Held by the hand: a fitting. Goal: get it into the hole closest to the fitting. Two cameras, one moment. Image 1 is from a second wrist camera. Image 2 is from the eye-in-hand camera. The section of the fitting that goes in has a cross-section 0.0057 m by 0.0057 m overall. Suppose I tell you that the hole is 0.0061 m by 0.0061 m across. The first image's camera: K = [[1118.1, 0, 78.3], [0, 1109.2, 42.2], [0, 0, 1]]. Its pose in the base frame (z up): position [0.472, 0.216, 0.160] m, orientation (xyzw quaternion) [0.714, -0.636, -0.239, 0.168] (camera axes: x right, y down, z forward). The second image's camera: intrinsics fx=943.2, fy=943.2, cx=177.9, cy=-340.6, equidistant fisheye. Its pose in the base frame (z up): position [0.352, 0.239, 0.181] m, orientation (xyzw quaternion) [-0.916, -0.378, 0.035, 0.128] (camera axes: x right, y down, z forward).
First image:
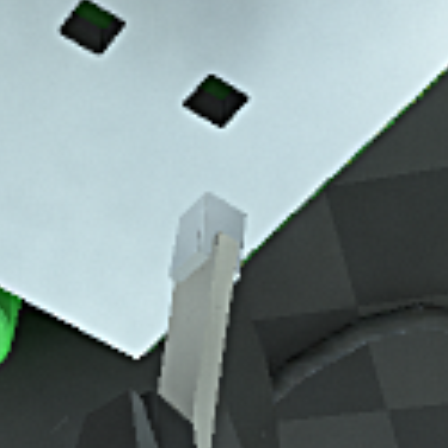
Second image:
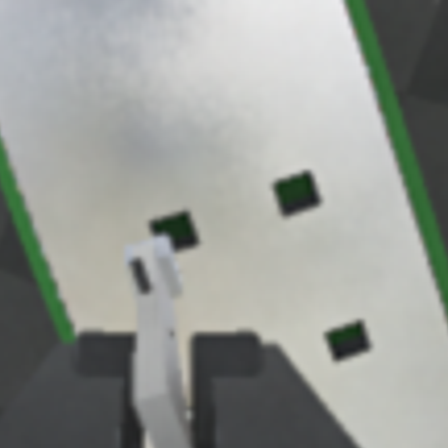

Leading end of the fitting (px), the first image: [213, 215]
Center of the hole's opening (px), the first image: [216, 101]
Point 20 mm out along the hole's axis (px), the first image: [211, 206]
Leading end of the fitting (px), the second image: [151, 259]
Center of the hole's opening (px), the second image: [174, 233]
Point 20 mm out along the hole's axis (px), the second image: [179, 284]
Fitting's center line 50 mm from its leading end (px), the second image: [166, 428]
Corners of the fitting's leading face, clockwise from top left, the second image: [123, 246], [166, 233], [180, 272], [137, 284]
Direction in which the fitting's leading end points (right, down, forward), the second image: [-0.05, 0.33, 0.94]
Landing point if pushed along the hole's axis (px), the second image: [151, 219]
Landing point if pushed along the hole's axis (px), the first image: [216, 127]
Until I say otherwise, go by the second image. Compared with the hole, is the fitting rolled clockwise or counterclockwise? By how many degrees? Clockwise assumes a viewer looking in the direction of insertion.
Clockwise, 1°
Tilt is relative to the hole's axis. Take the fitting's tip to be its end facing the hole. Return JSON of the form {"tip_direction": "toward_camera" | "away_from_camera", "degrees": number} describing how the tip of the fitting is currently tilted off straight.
{"tip_direction": "away_from_camera", "degrees": 4}
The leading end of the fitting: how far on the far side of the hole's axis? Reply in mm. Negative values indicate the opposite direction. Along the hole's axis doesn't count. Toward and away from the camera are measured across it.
-2
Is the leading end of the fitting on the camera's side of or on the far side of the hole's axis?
Camera's side
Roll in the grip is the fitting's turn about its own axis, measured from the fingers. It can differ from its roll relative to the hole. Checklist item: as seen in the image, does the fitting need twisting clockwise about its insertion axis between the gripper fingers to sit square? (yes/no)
Yes
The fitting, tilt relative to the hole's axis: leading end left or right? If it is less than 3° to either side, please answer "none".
none
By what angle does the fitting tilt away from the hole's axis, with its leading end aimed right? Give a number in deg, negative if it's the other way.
-1
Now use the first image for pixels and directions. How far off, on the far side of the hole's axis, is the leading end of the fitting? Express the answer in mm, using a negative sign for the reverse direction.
+4
